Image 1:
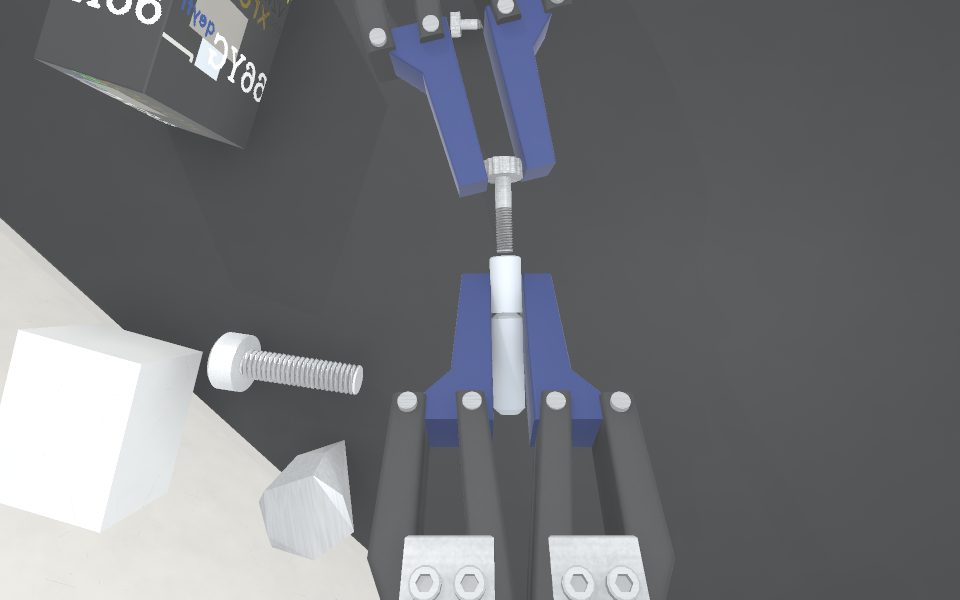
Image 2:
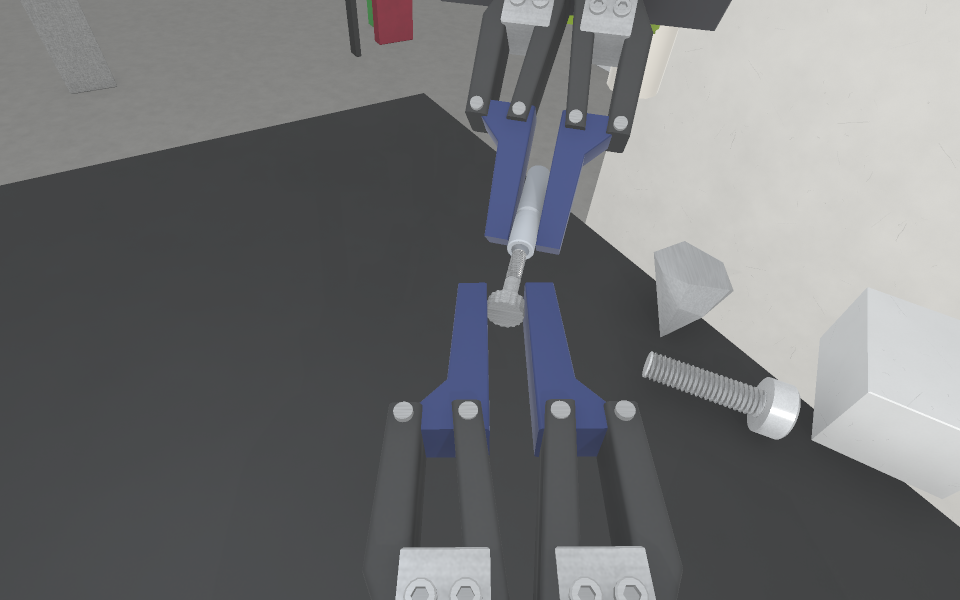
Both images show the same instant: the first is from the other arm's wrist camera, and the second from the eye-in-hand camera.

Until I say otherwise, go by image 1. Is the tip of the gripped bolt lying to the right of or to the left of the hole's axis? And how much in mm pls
0.0 mm

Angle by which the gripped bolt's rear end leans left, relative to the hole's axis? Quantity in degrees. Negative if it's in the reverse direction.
0
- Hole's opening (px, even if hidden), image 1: (505, 257)
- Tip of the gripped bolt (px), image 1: (504, 252)
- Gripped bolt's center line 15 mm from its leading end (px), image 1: (503, 201)
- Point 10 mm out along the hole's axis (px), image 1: (504, 223)
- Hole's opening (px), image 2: (520, 250)
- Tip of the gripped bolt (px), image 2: (519, 254)
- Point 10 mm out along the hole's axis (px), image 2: (515, 271)
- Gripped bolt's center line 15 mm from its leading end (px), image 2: (511, 286)
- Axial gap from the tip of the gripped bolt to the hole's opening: 1.6 mm
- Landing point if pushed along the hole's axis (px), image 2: (520, 250)
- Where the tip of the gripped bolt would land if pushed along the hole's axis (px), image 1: (505, 257)
